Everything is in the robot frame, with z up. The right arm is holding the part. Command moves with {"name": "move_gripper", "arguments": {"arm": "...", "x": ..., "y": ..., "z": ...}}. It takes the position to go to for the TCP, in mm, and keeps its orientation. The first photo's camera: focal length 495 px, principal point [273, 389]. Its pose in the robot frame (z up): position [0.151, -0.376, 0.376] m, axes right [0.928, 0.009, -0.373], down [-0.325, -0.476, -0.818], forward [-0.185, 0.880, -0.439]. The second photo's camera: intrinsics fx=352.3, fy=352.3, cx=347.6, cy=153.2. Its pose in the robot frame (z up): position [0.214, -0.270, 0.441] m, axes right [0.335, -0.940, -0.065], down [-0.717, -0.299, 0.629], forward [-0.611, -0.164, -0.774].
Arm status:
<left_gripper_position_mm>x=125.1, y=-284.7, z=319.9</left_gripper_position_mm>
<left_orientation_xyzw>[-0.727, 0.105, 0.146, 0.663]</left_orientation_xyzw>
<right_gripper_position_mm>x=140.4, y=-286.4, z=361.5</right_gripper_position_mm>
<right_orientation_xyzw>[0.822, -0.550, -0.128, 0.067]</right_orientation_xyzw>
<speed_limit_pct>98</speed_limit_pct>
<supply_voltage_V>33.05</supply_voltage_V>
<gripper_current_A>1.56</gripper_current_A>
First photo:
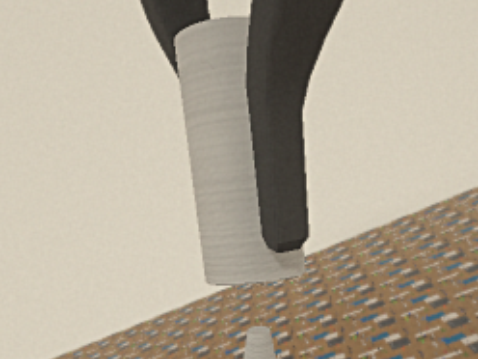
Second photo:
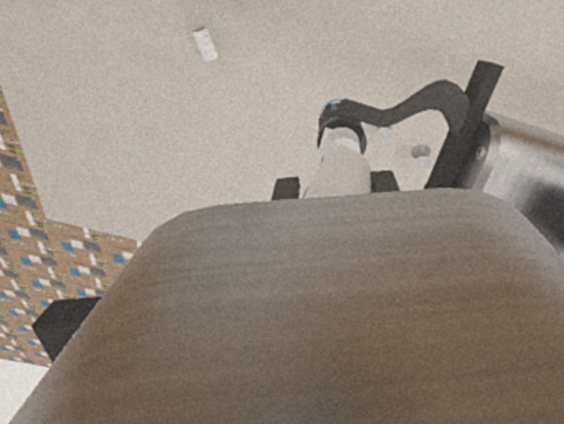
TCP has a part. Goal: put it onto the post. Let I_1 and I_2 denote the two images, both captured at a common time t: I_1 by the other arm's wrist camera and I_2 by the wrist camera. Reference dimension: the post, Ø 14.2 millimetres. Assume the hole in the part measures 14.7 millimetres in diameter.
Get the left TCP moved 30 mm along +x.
{"name": "move_gripper", "arguments": {"arm": "left", "x": 155.1, "y": -284.7, "z": 319.9}}
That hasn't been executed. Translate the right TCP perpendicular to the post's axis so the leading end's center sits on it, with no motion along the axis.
{"name": "move_gripper", "arguments": {"arm": "right", "x": 140.6, "y": -286.4, "z": 361.4}}
